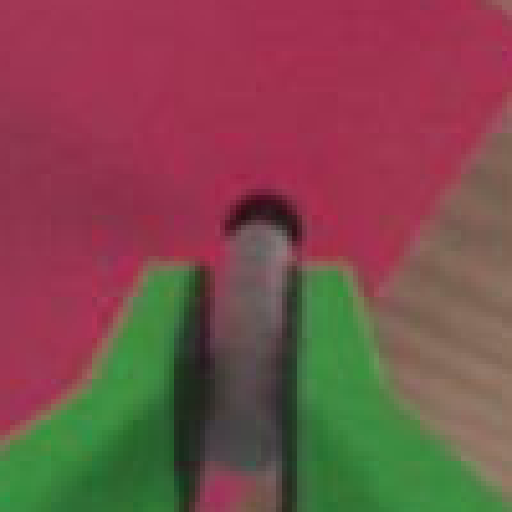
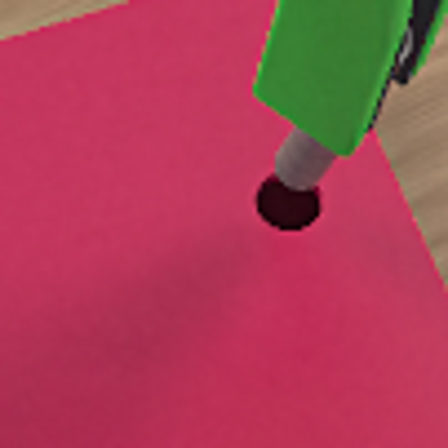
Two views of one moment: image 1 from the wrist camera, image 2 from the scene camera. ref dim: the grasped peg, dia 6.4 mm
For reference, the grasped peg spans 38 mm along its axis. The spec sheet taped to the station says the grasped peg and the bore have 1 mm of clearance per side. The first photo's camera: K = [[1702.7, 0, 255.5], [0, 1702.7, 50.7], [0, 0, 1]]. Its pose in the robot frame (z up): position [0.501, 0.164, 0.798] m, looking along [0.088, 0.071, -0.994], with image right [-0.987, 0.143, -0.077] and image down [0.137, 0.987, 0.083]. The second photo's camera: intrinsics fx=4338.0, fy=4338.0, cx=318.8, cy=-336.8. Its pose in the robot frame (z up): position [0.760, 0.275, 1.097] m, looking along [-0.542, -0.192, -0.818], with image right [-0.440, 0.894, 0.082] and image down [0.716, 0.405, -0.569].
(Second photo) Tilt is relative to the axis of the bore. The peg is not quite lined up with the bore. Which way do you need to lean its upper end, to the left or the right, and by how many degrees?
To the left, 11°
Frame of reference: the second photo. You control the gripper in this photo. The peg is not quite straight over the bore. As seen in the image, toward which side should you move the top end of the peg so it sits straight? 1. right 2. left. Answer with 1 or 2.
2
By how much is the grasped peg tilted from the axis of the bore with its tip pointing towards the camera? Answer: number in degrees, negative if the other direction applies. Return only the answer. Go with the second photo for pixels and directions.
-3
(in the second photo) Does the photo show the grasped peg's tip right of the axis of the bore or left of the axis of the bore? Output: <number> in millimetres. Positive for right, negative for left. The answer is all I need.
0.6
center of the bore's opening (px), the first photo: (263, 230)
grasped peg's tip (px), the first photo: (259, 252)
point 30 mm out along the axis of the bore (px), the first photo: (238, 293)
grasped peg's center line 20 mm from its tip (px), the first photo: (251, 339)
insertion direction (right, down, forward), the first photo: [0.08, -0.08, 0.99]
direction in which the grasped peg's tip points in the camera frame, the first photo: [0.04, -0.28, 0.96]
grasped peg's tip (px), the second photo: (299, 165)
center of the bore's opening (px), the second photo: (289, 200)
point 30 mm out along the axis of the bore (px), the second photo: (308, 82)
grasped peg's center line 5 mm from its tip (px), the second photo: (310, 149)
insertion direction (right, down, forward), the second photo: [-0.08, 0.57, 0.82]
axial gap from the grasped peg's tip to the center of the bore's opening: 9.3 mm
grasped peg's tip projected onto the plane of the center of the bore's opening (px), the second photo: (293, 201)
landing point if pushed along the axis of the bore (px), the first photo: (266, 234)
